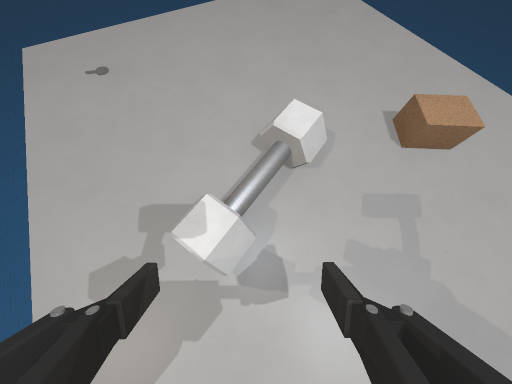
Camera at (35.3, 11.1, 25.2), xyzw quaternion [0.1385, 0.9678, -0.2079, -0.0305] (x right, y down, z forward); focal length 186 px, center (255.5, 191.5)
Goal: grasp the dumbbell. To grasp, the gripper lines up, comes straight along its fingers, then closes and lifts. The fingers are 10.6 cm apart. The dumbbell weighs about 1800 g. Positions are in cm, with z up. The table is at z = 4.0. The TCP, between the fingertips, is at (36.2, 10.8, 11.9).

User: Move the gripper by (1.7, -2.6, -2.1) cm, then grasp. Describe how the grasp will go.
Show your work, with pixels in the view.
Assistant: Open fingertips: (147, 249) and (279, 248)
Their height above the table: 5.8 cm
Way in: clear.
The fingers overlap it by 0.8 cm from their tips.
They meet a corner or a slope.
That's too steep for friction to hold.
Answer: It slips out of the fingers as they lift.
